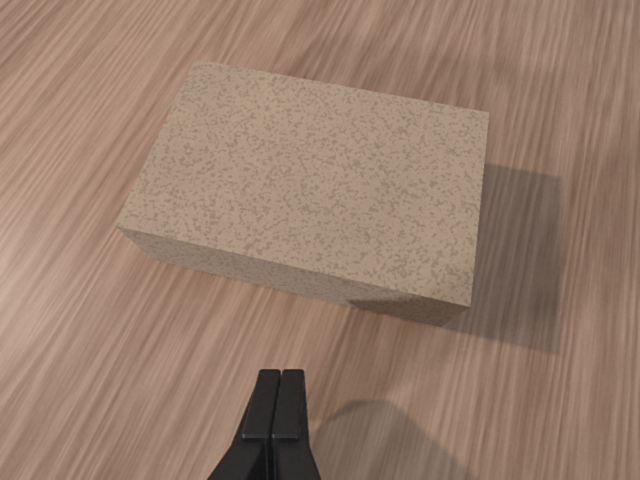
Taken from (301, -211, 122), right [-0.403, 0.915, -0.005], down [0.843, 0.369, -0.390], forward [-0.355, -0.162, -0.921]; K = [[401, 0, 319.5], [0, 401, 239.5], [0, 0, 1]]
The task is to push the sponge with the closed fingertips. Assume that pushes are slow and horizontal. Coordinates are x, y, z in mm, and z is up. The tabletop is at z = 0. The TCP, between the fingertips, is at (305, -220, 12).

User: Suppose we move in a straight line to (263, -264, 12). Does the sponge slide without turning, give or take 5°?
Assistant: No
